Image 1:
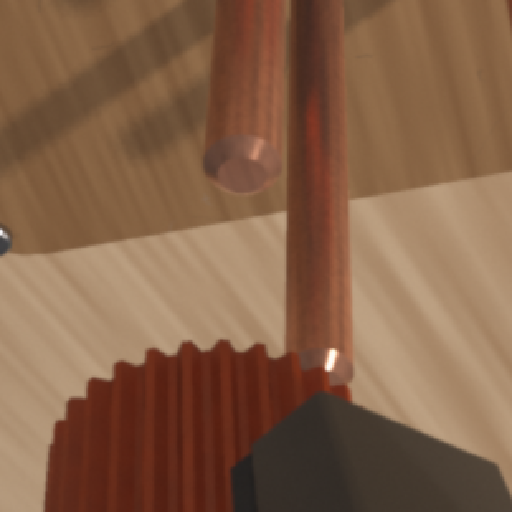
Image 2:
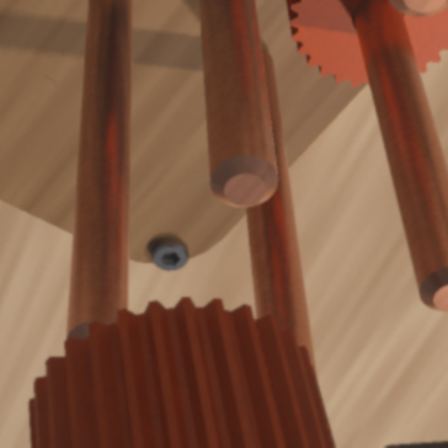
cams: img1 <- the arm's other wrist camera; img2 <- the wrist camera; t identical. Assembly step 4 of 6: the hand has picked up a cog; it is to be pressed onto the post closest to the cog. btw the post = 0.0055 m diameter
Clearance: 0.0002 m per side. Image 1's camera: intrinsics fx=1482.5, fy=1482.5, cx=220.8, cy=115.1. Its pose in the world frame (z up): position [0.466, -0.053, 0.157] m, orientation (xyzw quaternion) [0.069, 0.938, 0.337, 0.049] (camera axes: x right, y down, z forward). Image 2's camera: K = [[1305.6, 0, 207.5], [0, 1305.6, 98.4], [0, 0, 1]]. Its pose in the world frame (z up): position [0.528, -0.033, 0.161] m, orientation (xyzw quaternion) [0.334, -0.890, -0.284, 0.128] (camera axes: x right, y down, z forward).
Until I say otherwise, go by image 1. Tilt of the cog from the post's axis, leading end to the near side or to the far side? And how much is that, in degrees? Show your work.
If it were straight, the cog would be seen about 53° from end-on
It's seen about 48° from end-on
Its tail end leans 53 - 48 = 5° to the near side, so its leading end points to the far side
So: Far side, 5°
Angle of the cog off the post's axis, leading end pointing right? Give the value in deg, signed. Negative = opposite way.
-4
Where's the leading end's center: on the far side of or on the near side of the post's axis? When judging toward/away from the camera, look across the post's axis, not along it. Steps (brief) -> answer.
Image 1: leading end at (212, 457), post at (242, 175)
Image 2: leading end at (173, 400), post at (245, 190)
Let g be the gap along the axis, d the offset away from image 1's camera, and s the offset to the right in image 1
s ≈ -0.9 mm
In image 1 it looks 17.3 mm out along the axis: 0.67 g + 0.74 d + 0.01 s = 17.3
In image 2 it looks -6.3 mm across the axis (right is positive): -0.85 d + 0.52 s = -6.3
Solving: g = 18.3 mm, d = 6.9 mm
So: Far side
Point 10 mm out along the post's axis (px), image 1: (236, 283)
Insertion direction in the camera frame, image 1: [0.04, -0.64, 0.77]
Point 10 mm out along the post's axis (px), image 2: (253, 278)
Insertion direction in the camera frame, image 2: [-0.04, -0.59, 0.81]
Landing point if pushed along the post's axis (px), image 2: (169, 224)
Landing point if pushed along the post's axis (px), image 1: (224, 246)
